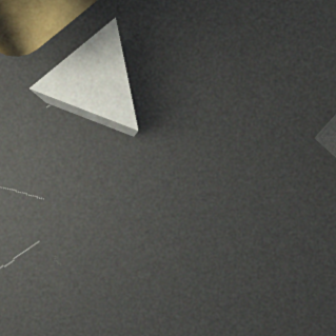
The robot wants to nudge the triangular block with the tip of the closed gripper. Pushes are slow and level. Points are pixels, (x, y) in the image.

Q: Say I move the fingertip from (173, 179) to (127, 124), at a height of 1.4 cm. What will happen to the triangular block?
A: It slides along with almost no turn.
